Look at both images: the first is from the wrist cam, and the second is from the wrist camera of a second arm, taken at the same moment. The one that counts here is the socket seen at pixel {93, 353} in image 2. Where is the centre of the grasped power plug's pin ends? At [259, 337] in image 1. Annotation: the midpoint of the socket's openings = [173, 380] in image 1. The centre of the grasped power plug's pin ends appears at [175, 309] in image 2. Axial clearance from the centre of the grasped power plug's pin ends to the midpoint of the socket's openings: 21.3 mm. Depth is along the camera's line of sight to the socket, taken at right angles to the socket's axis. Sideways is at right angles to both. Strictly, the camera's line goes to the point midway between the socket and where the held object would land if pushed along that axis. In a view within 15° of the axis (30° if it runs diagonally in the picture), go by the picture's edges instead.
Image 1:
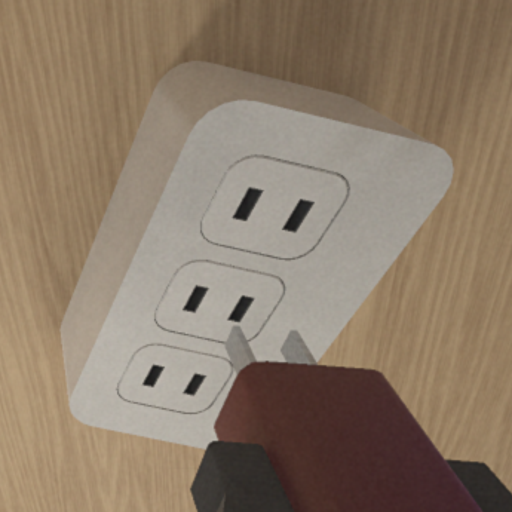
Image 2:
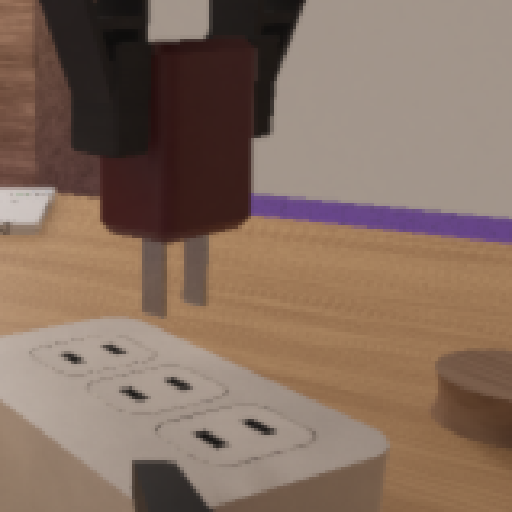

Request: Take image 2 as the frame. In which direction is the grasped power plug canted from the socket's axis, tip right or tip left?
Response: Right
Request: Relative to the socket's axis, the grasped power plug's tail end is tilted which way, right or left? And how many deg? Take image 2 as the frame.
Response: Left, 2°
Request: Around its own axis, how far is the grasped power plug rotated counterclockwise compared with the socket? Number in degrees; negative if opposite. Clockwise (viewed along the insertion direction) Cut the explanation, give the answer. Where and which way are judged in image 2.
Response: 10
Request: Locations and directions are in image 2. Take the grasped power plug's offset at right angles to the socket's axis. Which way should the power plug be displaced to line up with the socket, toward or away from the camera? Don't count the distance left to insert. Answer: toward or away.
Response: away
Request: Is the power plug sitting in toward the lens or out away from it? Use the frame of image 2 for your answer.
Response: in
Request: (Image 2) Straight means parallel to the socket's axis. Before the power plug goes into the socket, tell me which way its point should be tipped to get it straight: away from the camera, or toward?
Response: Away
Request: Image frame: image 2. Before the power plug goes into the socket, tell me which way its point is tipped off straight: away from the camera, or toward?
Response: Toward
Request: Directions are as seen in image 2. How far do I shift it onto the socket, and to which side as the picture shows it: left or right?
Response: 19.5 mm to the left
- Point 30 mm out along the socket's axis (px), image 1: [202, 464]
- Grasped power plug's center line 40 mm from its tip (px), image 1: [341, 494]
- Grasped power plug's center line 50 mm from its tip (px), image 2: [175, 75]
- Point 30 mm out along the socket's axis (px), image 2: [93, 241]
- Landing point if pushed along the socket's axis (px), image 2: [172, 397]
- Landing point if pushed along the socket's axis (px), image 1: [229, 285]
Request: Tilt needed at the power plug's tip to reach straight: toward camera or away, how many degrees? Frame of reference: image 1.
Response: Away, 2°
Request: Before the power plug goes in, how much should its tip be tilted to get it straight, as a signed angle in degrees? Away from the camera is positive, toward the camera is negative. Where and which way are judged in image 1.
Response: +2°
